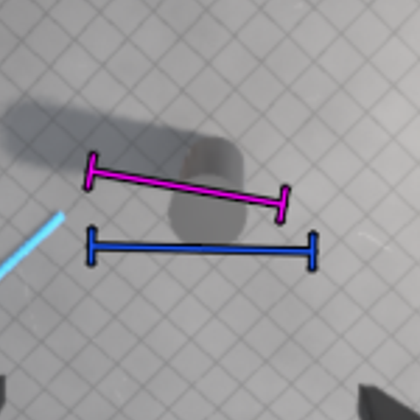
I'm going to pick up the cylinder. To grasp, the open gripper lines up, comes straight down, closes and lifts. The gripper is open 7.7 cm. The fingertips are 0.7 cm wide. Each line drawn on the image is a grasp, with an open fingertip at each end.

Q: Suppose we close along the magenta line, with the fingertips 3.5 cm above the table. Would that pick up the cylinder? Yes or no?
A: Yes
